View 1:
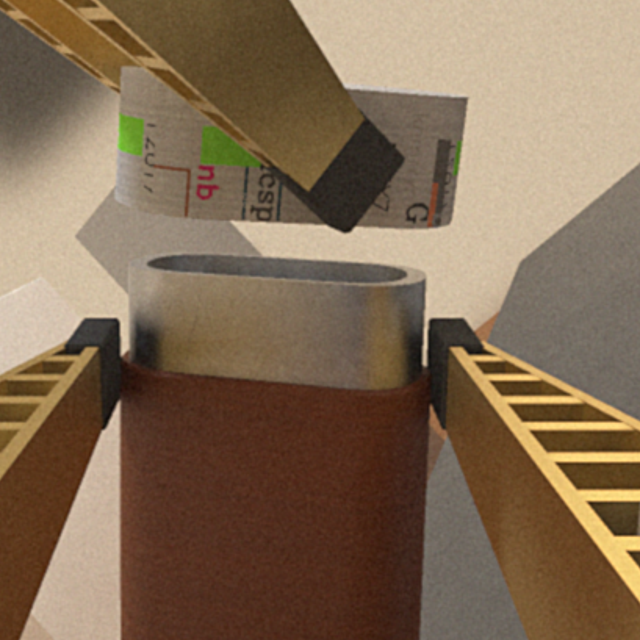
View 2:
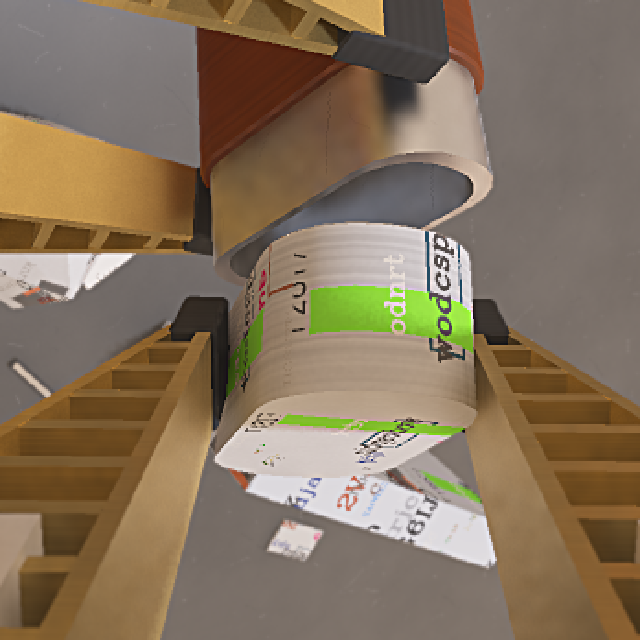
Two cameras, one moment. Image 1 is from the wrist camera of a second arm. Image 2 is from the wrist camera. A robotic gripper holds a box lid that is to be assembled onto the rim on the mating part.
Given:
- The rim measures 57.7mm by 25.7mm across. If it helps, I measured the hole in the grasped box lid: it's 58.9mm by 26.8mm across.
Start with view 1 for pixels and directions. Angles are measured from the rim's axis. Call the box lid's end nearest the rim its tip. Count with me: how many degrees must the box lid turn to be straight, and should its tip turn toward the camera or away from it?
5 degrees, toward the camera.
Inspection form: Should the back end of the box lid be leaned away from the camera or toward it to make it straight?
The back end should be leaned 5° away from the camera.
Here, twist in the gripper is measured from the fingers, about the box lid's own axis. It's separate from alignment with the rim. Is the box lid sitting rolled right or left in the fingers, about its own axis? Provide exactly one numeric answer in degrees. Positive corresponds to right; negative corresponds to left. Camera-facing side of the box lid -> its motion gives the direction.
-16
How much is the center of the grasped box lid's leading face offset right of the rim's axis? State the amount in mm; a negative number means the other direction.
1.9
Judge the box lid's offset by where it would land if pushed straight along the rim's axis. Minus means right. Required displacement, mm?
1.9 mm
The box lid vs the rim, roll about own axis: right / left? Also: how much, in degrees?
right, 25 degrees
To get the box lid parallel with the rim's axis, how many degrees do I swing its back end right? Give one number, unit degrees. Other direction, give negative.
-4
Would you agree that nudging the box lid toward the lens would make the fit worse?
Yes
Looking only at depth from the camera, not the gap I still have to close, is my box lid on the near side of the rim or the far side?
It's on the near side.
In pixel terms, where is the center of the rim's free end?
(274, 267)
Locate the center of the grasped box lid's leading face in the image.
(285, 207)
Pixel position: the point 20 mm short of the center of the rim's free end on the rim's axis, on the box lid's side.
(277, 163)
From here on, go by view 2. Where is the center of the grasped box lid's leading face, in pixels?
(334, 298)
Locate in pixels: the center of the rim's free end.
(345, 230)
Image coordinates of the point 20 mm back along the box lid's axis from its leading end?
(333, 419)
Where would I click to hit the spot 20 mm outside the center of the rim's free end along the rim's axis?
(357, 342)
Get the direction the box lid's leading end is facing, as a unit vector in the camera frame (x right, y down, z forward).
[0.01, -0.89, 0.45]
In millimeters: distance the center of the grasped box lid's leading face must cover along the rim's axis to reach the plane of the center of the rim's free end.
11.9 mm
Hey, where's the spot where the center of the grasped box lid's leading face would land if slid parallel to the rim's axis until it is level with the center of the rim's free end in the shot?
(328, 233)
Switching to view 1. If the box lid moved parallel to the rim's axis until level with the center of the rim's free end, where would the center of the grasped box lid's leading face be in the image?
(284, 269)
